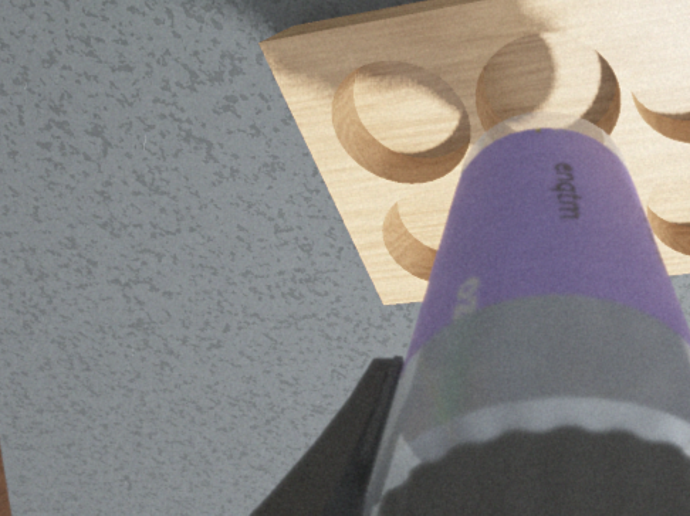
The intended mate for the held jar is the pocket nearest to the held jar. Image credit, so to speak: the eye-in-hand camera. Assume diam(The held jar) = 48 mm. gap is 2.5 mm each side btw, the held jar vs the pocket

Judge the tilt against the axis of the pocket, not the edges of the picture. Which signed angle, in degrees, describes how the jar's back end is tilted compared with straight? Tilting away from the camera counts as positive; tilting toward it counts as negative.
-3°
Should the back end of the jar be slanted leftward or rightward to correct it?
It should be slanted leftward.
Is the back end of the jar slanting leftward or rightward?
It slants rightward.
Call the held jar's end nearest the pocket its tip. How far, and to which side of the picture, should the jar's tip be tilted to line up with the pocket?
4° to the right
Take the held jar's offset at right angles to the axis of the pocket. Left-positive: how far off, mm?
-1 mm
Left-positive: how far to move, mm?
1 mm
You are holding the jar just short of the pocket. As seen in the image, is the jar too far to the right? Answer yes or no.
Yes
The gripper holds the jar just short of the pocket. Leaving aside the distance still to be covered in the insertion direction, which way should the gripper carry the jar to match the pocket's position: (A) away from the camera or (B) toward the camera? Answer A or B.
B
